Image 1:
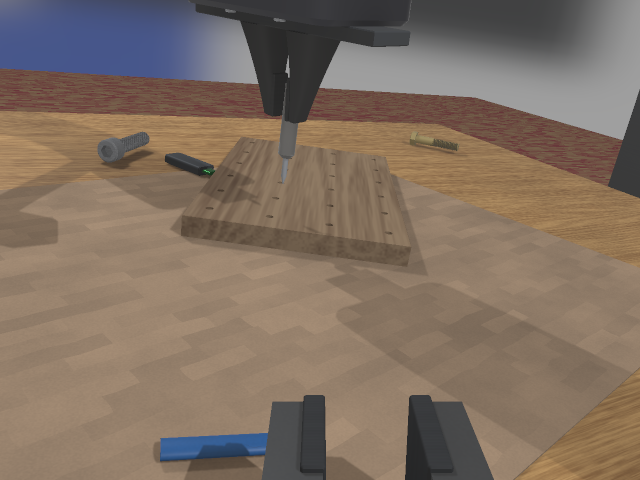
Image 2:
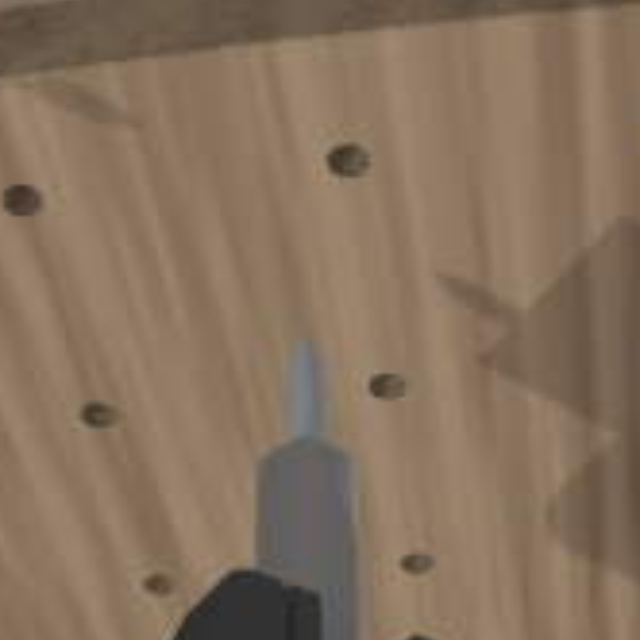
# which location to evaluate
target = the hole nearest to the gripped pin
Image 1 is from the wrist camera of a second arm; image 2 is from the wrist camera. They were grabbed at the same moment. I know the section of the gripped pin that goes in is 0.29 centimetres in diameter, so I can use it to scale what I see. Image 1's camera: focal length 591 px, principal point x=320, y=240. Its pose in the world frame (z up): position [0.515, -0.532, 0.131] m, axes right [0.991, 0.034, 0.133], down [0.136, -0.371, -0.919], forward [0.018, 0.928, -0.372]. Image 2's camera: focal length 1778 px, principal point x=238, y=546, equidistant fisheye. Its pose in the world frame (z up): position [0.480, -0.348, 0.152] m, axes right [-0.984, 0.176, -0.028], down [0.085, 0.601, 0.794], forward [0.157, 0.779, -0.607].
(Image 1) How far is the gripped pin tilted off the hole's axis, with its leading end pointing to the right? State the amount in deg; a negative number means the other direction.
0
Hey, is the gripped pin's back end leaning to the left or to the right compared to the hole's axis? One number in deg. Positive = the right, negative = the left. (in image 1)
0
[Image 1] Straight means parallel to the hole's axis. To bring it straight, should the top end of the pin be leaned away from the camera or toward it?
Lean it 2 degrees toward the camera.
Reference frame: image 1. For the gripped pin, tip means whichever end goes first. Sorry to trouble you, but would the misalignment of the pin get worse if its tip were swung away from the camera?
No
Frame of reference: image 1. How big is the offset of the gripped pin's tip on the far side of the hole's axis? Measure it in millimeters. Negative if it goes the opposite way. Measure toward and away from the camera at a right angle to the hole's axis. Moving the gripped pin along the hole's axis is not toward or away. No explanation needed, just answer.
4
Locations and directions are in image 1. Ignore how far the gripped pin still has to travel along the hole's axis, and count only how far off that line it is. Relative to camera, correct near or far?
Near
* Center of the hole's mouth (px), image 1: x=269, y=216
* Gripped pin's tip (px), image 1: x=282, y=183
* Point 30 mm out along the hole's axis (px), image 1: x=275, y=161
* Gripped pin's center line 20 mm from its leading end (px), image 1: x=287, y=146
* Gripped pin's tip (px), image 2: x=306, y=332
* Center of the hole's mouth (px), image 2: x=348, y=161
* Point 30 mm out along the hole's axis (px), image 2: x=353, y=398
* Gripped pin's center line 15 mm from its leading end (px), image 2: x=306, y=464
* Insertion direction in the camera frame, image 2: [0.03, -0.79, 0.61]
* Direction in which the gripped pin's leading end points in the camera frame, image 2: [0.02, -0.81, 0.58]
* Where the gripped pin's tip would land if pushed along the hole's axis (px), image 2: x=306, y=204
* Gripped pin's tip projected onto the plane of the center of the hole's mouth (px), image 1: x=279, y=214
